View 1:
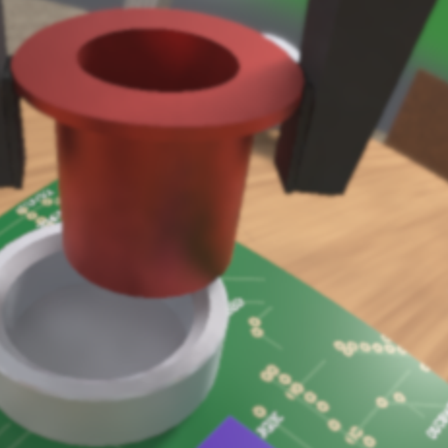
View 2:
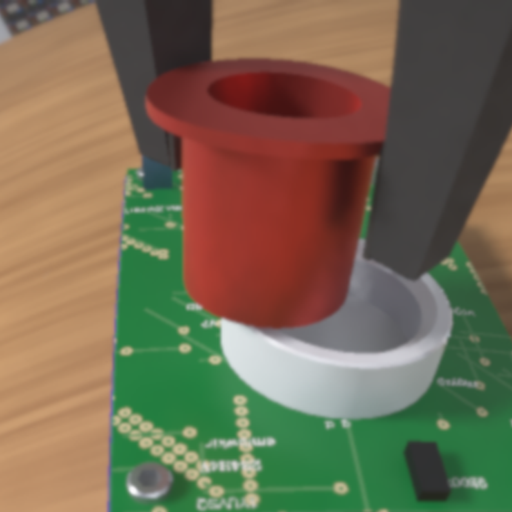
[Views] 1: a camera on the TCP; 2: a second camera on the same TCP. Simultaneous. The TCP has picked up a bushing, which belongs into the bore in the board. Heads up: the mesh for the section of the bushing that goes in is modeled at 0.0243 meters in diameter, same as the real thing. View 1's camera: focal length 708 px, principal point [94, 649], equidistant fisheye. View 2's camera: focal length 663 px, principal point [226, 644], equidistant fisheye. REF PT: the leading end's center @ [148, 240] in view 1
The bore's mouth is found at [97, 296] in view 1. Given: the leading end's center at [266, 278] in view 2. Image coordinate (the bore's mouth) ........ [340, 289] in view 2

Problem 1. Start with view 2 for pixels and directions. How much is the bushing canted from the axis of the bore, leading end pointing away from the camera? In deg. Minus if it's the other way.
0

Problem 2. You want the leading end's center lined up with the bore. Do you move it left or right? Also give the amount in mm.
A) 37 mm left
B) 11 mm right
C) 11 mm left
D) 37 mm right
B

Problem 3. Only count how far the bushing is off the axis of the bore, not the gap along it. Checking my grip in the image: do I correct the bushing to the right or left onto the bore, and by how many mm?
Right, 11 mm

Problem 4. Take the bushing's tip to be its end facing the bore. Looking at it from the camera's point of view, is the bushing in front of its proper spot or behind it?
front

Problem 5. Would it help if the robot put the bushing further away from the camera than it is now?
Yes

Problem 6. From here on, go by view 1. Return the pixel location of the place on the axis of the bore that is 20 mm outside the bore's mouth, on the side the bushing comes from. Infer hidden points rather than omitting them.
[96, 183]

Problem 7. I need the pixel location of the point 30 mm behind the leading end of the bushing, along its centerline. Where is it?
[158, 59]

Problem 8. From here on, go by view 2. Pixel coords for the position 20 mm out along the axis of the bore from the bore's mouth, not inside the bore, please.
[362, 179]

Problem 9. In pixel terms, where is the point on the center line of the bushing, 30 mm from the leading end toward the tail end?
[284, 94]

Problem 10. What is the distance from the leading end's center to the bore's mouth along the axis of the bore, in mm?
2 mm

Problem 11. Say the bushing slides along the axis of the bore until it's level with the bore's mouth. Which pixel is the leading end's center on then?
[265, 291]

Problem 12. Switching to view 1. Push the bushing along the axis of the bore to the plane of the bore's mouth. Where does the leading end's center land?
[147, 252]
